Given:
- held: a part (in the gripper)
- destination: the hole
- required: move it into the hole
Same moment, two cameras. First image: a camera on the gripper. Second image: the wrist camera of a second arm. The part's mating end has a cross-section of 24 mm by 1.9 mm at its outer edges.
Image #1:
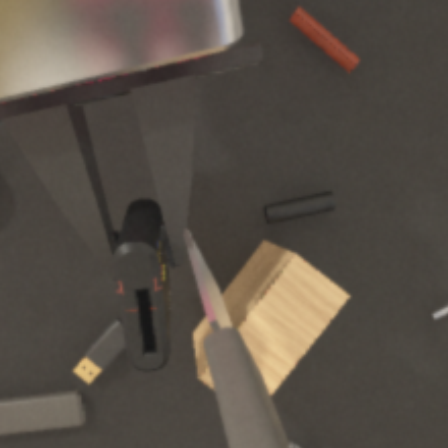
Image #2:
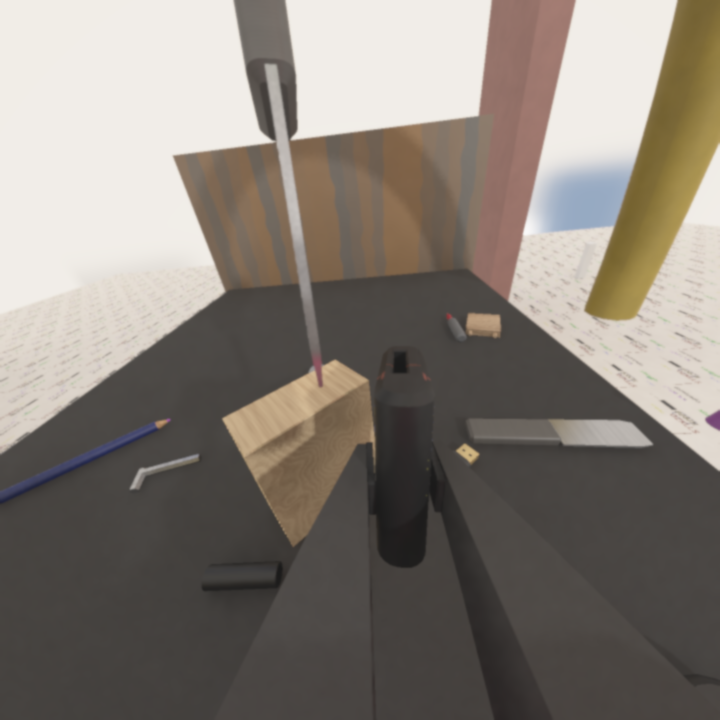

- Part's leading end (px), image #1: (198, 253)
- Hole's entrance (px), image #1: (146, 323)
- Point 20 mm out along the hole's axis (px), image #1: (143, 353)
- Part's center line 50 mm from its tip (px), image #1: (226, 338)
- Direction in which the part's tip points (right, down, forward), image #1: [-0.15, -0.49, 0.86]
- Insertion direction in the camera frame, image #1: [-0.05, -0.43, 0.90]
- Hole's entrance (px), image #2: (399, 359)
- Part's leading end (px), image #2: (318, 376)
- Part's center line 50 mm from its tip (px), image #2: (283, 157)
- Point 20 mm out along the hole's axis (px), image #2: (400, 300)
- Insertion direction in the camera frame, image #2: [0.03, 0.95, 0.30]
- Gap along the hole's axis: 3.4 mm
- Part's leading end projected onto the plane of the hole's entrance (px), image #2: (319, 388)
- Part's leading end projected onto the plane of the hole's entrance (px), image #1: (198, 249)
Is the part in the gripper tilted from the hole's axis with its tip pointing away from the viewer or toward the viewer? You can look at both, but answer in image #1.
Toward
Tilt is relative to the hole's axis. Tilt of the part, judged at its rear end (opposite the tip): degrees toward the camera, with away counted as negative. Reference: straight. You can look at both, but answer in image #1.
-4.0°
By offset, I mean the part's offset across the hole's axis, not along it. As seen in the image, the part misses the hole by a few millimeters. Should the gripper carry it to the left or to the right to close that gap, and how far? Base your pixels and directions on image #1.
To the left, 17.6 mm
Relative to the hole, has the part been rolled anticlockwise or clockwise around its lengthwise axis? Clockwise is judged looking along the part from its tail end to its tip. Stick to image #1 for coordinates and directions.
Anticlockwise
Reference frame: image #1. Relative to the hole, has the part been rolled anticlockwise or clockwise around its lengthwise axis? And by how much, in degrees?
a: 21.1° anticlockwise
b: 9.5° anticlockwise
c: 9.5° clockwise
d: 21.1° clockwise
a
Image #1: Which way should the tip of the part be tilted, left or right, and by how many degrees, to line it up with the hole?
Right, 6.2 degrees
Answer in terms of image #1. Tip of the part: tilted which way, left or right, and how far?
6.2° to the left
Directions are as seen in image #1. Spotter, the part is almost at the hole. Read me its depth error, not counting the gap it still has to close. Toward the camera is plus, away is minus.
+29.0 mm
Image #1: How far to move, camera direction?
29.0 mm away from the camera.
